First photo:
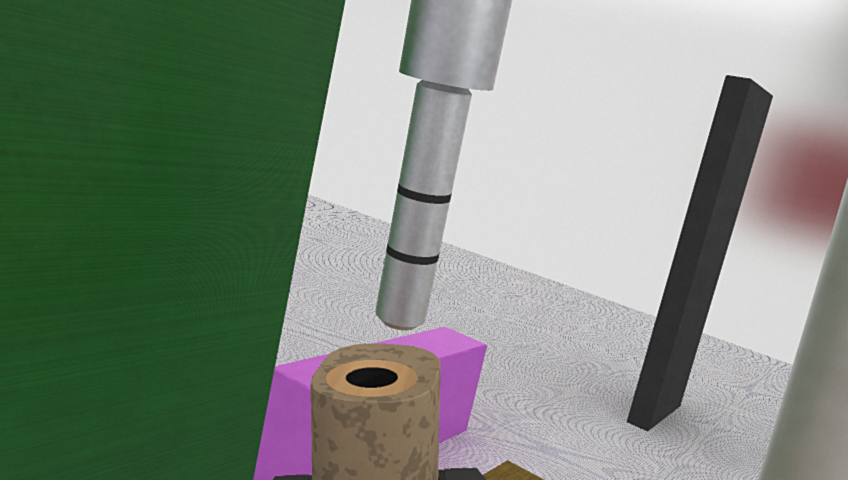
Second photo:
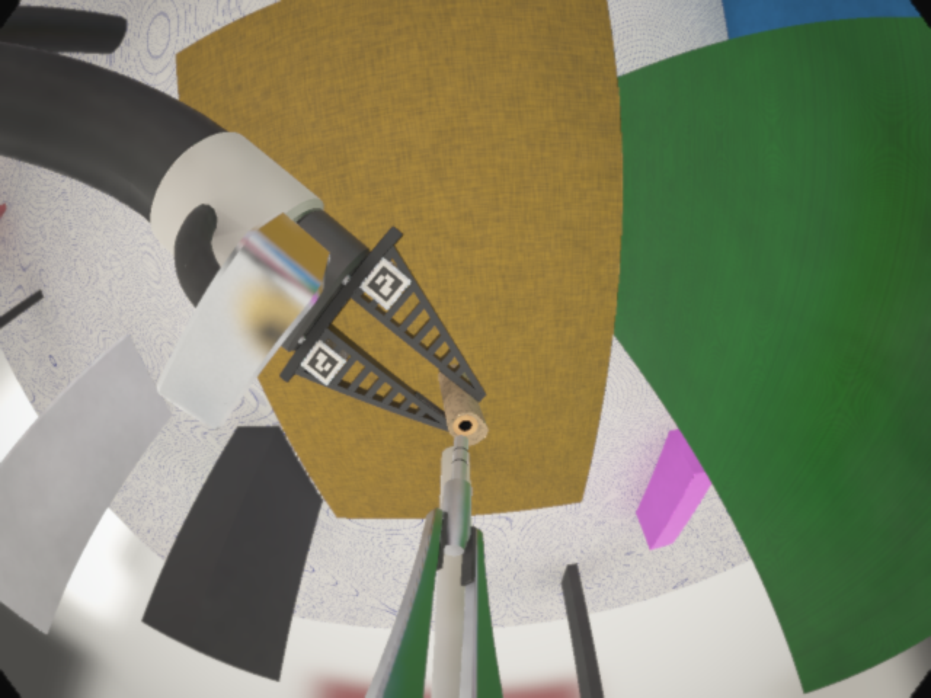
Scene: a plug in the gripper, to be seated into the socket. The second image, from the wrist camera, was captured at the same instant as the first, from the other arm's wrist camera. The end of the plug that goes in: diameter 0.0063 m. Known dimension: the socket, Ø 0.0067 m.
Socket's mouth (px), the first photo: (371, 377)
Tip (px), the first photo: (399, 322)
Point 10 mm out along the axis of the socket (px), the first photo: (372, 301)
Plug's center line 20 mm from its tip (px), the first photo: (429, 166)
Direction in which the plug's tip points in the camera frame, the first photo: [-0.18, 0.94, 0.29]
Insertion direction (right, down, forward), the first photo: [-0.02, 0.98, 0.20]
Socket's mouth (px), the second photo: (465, 425)
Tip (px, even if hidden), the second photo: (461, 439)
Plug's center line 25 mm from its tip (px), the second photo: (458, 478)
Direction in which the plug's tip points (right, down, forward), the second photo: [0.04, -0.42, 0.91]
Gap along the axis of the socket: 7.6 mm
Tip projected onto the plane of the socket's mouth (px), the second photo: (459, 429)
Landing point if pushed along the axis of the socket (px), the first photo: (398, 380)
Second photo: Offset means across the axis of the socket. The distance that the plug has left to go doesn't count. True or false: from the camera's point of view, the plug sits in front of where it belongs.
False
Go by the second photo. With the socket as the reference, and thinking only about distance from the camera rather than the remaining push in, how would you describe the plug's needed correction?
Closer to the camera
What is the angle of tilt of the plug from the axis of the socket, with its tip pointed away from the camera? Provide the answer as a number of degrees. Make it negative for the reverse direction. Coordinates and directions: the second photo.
-0.2
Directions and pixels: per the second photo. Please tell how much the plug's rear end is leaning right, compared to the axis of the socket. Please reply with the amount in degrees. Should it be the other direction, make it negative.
-11.3
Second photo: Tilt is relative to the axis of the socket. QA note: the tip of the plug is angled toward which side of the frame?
Right
